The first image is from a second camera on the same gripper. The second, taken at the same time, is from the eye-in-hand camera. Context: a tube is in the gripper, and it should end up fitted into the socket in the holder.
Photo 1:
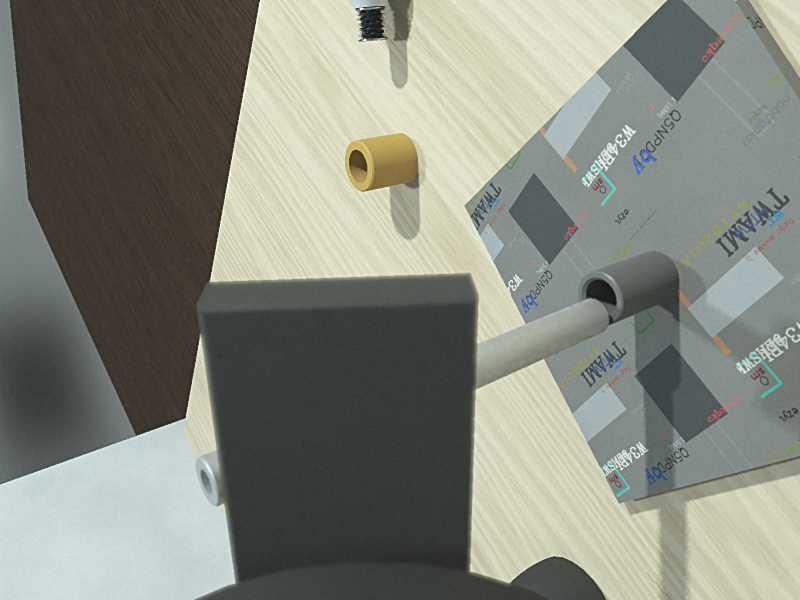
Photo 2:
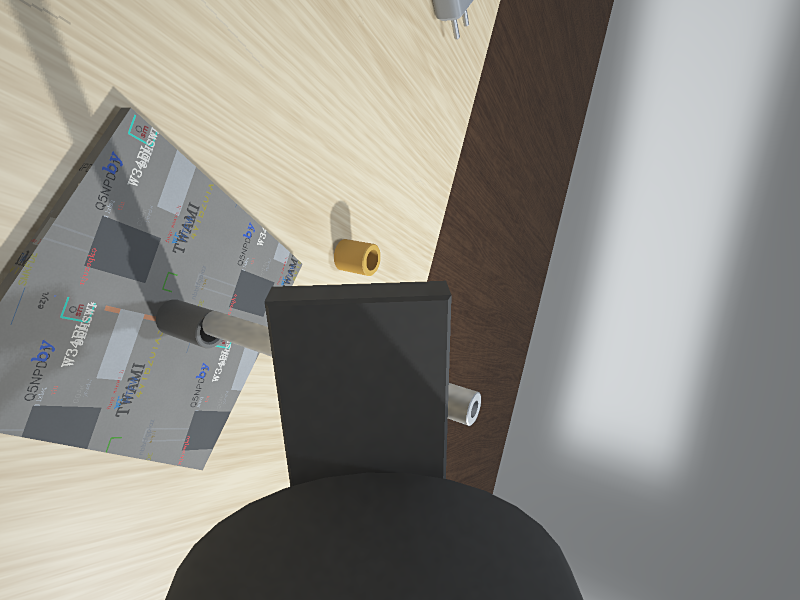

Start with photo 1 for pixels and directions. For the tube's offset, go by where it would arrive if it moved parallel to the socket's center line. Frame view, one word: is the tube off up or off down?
down

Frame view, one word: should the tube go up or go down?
up

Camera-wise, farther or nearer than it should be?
Farther

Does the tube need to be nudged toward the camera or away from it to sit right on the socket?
Toward it
